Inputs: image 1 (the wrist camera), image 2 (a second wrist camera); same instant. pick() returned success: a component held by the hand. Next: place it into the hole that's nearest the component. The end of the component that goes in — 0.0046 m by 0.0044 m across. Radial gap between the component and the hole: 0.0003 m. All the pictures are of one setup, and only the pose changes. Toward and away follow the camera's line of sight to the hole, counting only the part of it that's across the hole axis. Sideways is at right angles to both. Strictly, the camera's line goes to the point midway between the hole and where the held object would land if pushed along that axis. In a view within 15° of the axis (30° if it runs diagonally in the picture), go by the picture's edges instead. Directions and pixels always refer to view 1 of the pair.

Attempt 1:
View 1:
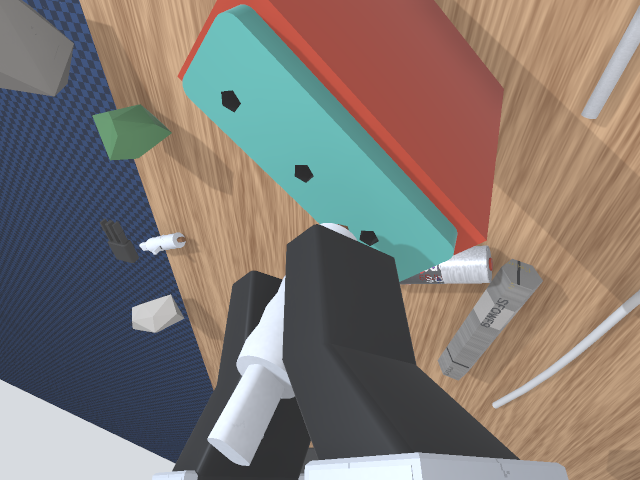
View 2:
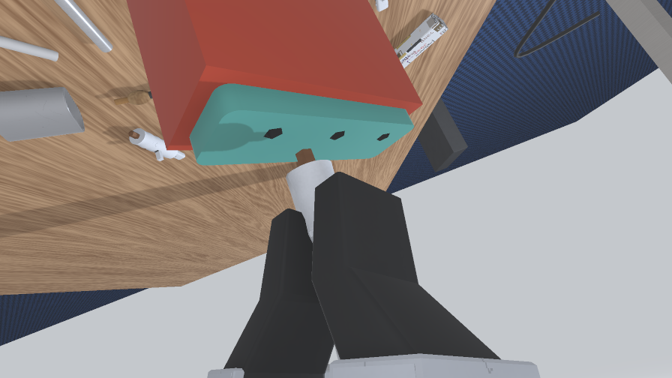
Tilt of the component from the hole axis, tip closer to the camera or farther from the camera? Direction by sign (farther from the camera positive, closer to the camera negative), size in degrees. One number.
1.4
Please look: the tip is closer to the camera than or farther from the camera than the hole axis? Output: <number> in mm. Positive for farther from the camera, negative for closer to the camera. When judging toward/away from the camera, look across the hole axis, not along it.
-3.5
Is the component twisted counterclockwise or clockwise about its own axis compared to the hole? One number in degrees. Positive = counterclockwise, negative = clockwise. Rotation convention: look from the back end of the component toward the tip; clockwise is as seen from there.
-12.1
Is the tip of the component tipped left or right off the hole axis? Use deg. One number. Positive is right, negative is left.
-0.5
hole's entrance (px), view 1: [368, 237]

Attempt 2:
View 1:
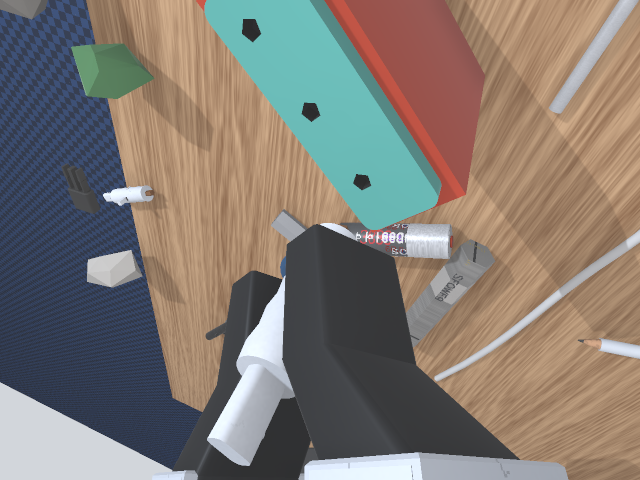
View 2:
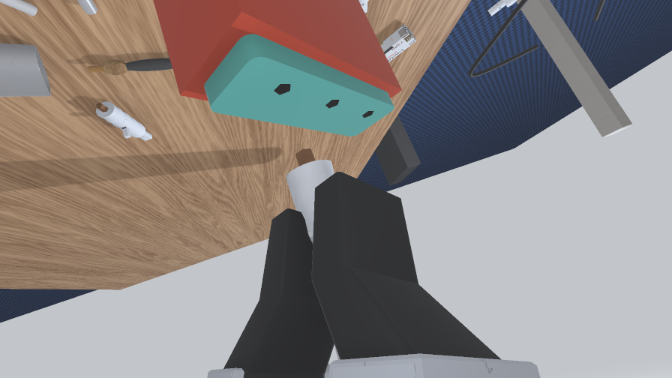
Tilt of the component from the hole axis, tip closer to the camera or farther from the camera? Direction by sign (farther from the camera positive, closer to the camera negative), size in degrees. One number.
0.0
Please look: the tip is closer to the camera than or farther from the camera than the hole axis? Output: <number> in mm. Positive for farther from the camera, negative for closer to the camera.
0.9
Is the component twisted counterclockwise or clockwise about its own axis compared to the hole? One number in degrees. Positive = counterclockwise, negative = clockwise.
-0.5
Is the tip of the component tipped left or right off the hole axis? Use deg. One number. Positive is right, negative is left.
0.0
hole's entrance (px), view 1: [362, 181]

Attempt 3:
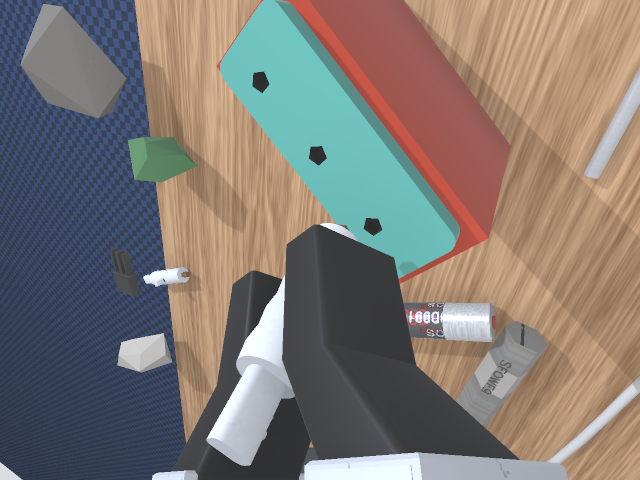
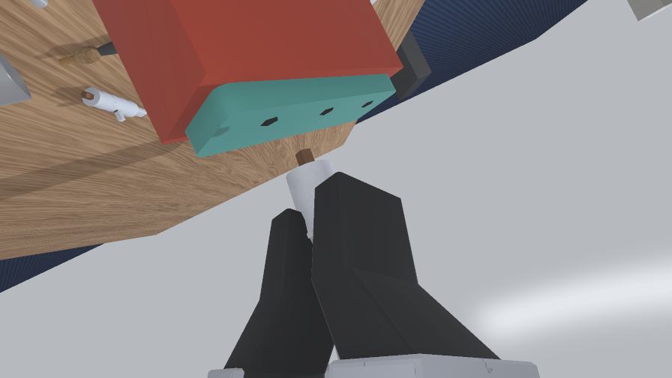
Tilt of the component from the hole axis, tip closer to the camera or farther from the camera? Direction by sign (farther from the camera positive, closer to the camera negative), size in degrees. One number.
-7.4
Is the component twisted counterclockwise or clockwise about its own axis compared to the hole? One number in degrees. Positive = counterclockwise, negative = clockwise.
0.0
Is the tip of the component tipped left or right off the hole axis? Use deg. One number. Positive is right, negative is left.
-11.3
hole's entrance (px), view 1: [372, 226]

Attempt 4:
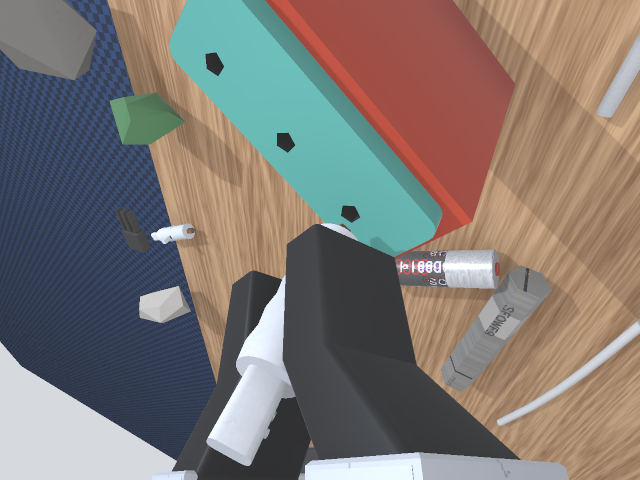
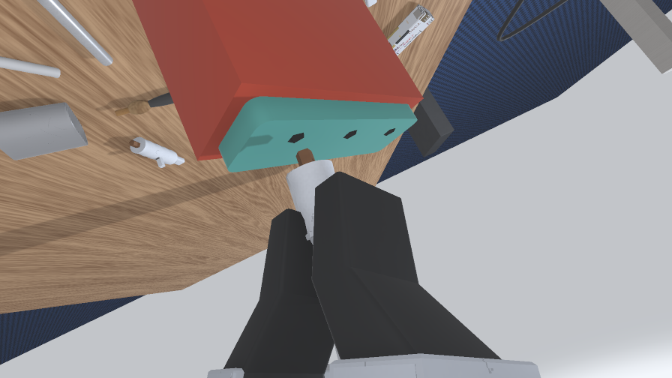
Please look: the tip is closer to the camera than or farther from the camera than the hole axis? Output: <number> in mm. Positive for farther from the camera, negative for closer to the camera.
1.4
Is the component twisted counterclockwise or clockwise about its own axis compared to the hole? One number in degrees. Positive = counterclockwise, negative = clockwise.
21.7
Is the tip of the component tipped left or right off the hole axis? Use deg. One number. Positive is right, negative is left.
-5.2
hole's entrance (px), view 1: [350, 213]

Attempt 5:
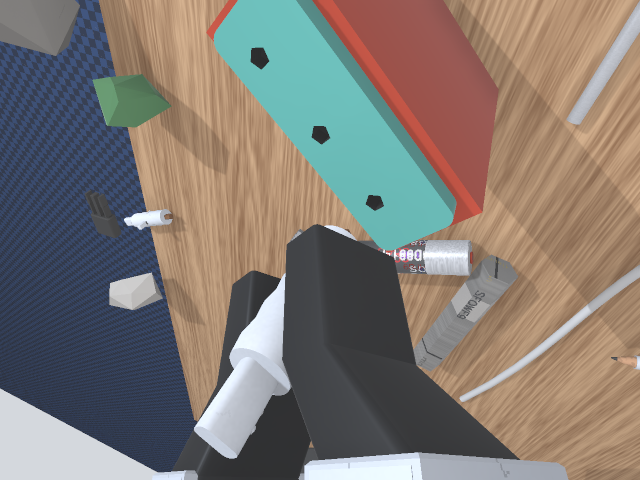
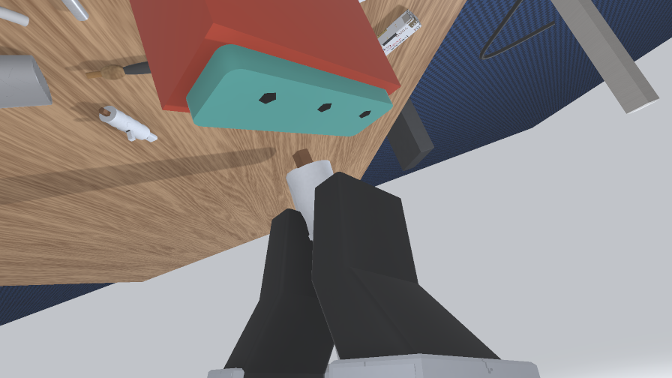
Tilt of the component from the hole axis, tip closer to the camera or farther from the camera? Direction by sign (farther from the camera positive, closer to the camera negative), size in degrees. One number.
1.1
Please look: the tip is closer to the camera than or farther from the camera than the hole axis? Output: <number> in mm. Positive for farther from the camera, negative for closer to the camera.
-0.1
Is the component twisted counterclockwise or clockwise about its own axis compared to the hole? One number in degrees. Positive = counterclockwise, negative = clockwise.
5.8
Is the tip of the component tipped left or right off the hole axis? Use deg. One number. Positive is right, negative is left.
2.0
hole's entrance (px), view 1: [374, 202]

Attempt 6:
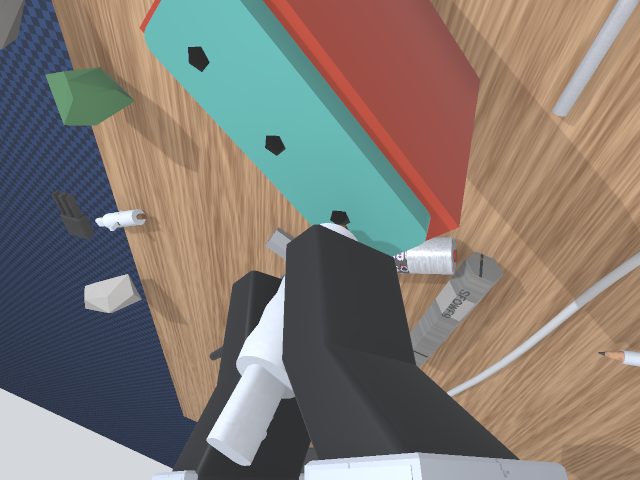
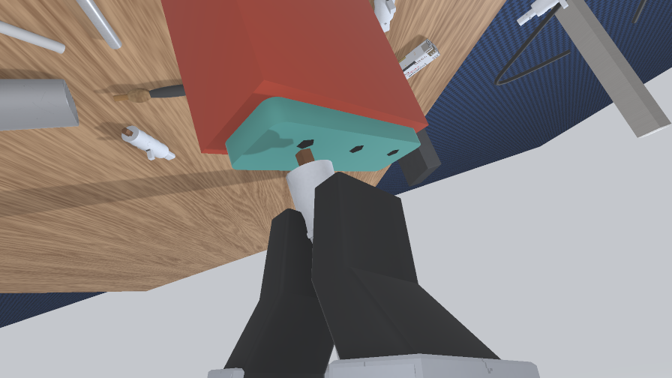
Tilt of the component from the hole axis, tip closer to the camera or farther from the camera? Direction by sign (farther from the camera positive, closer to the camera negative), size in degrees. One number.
0.6
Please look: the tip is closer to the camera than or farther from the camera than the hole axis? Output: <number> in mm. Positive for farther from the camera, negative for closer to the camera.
1.0
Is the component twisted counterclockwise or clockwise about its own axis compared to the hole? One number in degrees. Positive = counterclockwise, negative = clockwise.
5.6
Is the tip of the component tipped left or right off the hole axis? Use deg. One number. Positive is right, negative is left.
1.1
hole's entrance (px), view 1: [339, 218]
